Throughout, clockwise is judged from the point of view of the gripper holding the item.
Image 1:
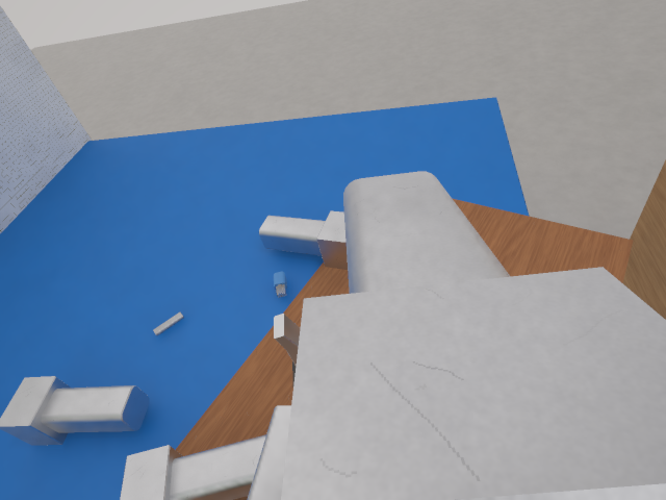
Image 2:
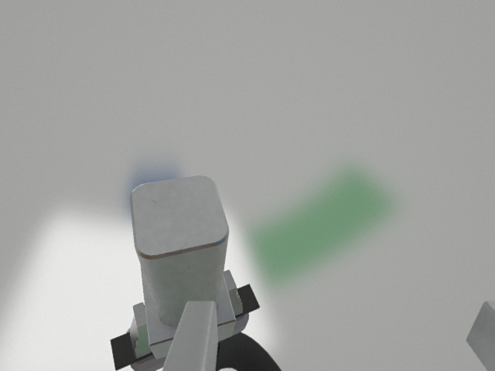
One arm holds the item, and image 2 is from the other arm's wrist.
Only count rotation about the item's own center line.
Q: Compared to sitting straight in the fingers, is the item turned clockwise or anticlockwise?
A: Anticlockwise
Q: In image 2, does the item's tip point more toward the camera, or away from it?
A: Toward
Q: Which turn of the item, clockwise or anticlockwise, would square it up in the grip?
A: Clockwise
